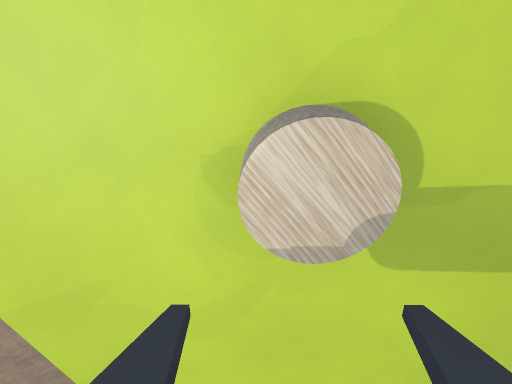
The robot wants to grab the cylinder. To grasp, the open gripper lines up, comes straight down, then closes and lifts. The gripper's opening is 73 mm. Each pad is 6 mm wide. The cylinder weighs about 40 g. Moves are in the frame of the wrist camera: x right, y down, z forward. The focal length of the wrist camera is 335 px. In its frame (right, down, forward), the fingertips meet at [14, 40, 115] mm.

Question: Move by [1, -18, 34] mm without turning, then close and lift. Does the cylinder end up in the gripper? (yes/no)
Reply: no

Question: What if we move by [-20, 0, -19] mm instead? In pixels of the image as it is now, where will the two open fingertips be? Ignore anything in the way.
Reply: [109, 332] and [363, 333]

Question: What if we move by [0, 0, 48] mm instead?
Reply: [209, 275] and [359, 275]

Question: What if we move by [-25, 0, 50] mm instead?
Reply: [158, 274] and [306, 273]
